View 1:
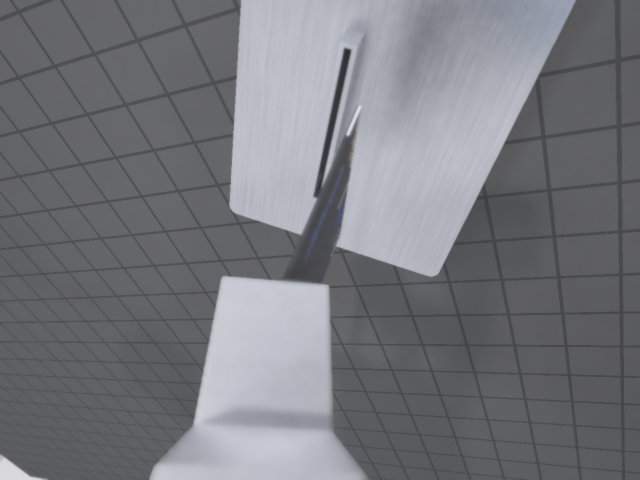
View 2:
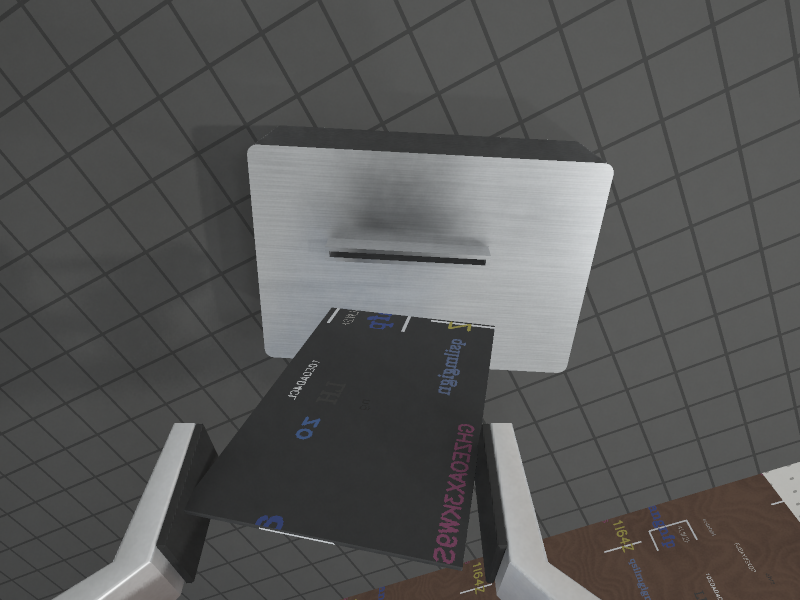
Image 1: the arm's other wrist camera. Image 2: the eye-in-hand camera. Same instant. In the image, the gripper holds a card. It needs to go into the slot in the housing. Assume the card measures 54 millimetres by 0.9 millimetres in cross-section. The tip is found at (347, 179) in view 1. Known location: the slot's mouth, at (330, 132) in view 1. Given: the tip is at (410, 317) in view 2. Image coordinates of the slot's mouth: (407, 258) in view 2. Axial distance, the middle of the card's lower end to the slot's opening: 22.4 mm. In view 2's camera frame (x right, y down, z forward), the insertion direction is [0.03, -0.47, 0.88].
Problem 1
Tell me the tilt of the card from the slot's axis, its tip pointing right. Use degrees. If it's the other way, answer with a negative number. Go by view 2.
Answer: 11
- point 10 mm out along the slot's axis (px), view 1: (321, 149)
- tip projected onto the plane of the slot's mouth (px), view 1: (365, 137)
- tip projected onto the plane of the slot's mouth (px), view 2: (411, 286)
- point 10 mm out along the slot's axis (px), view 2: (407, 270)
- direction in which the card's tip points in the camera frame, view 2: [0.22, -0.43, 0.87]
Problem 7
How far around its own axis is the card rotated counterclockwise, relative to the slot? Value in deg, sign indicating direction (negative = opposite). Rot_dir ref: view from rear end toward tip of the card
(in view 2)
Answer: 3
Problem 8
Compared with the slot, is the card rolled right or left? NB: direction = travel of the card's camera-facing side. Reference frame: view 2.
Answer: left
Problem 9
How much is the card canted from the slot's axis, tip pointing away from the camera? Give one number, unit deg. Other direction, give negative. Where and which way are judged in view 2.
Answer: 1
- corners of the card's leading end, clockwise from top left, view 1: (357, 109), (360, 110), (340, 232), (338, 231)
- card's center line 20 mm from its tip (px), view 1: (325, 235)
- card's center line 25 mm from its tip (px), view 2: (392, 358)
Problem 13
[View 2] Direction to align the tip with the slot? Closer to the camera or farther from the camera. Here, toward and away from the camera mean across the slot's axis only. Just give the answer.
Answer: closer
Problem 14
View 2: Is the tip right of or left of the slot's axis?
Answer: right
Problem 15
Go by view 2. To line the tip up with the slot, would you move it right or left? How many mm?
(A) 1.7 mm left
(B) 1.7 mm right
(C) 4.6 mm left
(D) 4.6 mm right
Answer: A
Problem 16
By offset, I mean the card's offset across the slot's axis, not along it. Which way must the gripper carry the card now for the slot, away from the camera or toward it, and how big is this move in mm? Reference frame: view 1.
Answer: Away from the camera, 3.7 mm.
